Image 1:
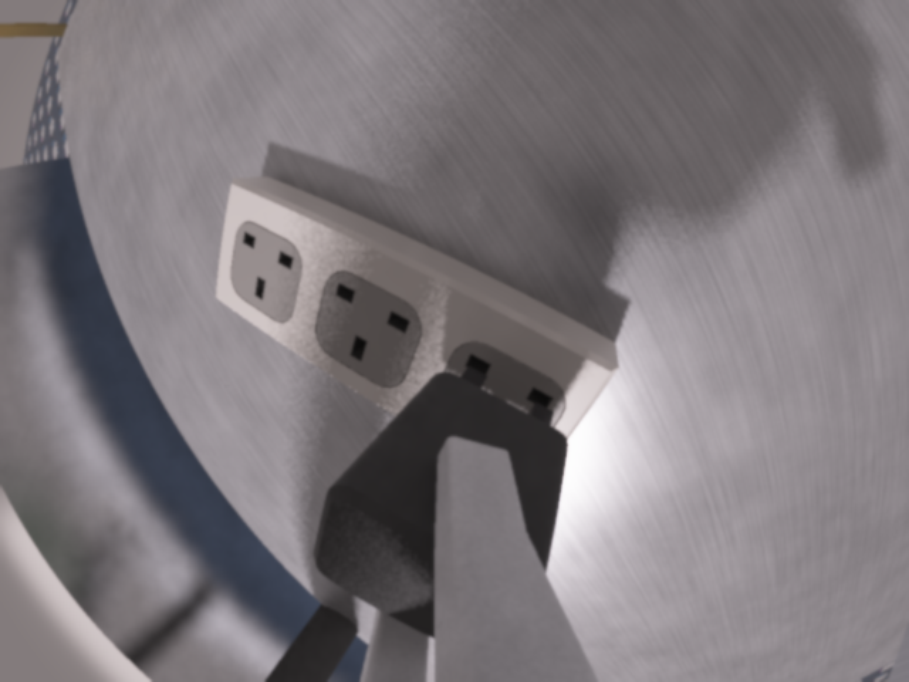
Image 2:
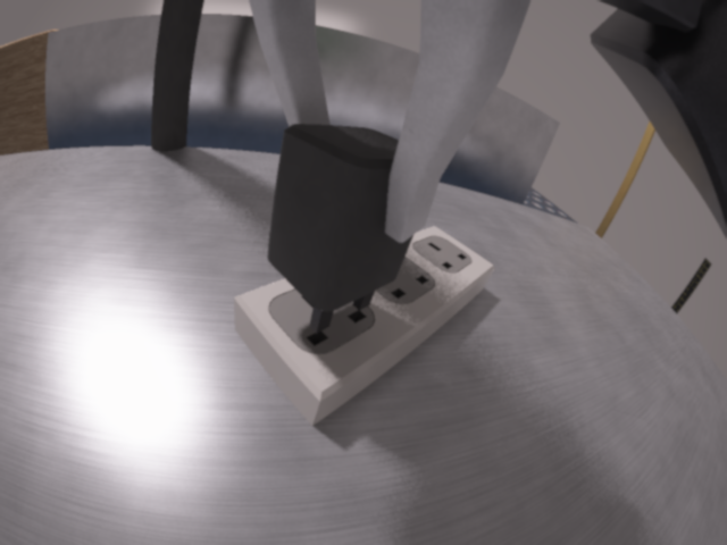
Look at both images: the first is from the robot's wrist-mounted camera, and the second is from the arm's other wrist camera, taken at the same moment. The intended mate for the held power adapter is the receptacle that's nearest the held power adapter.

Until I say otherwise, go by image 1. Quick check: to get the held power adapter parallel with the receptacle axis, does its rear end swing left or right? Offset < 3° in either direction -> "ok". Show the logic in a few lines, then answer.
Tip at (495, 416)
50 mm back along its center line: (433, 538)
If it were straight, that would be at (433, 538)
The difference has a component of 0.0 px right
At about 4.92 px/mm, that's 0.0 / 4.92 = 0.0 mm
Its rear end leans asin(0.0 / 50) = 0° that way
Answer: ok
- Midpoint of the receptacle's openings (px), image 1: (496, 404)
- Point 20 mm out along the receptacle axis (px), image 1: (478, 438)
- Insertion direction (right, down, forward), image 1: [0.33, -0.34, 0.88]
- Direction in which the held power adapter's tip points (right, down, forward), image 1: [0.33, -0.34, 0.88]
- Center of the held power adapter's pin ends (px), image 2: (325, 301)
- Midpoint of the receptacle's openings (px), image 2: (323, 312)
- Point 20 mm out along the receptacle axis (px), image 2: (332, 274)
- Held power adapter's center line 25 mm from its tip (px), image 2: (338, 248)
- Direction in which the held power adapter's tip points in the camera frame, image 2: [-0.26, 0.78, 0.57]
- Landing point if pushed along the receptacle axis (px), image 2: (321, 314)
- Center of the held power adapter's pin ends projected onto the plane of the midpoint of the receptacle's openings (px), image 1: (501, 404)

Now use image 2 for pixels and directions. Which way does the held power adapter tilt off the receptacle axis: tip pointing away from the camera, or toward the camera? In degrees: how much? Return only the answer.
0°
